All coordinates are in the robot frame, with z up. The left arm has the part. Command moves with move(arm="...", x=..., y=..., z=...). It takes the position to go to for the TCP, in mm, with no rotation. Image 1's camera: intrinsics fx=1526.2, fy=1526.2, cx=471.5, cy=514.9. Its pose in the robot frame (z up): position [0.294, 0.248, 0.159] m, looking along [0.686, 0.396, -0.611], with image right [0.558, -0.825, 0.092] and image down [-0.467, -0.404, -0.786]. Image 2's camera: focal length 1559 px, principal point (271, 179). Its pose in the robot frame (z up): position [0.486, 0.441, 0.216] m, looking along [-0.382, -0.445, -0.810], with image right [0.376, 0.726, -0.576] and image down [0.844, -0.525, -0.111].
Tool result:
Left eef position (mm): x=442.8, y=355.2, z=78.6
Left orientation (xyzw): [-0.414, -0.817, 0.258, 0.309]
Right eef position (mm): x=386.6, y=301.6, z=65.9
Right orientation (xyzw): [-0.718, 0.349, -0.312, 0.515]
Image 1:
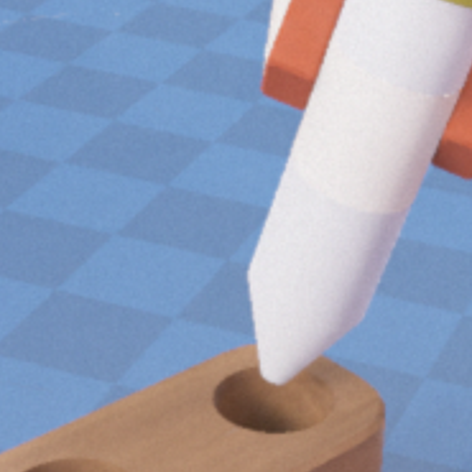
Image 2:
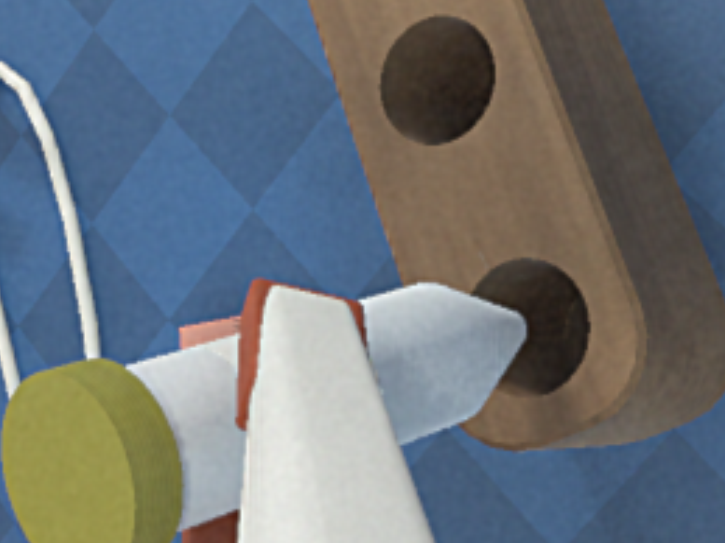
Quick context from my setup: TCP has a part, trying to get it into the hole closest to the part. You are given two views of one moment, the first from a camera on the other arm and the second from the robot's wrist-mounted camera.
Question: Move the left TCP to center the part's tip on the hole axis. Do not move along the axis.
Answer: move(arm="left", x=442.5, y=355.1, z=78.6)
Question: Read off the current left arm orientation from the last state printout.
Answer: [-0.414, -0.817, 0.258, 0.309]
